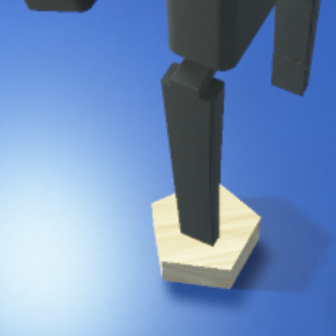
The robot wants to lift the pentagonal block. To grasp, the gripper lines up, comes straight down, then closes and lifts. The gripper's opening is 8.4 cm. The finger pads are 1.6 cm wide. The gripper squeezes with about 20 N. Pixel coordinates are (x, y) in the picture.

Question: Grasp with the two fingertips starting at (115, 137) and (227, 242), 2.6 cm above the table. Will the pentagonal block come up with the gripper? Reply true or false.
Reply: false
